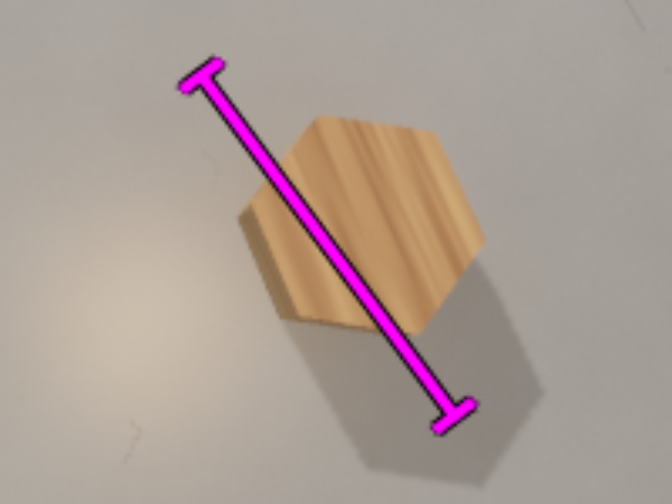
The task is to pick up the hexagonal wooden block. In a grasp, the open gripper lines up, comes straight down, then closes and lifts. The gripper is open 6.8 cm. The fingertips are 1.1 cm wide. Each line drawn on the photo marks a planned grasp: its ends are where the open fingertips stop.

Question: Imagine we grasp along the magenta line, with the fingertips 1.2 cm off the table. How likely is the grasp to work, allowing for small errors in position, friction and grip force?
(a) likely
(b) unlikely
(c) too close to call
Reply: a
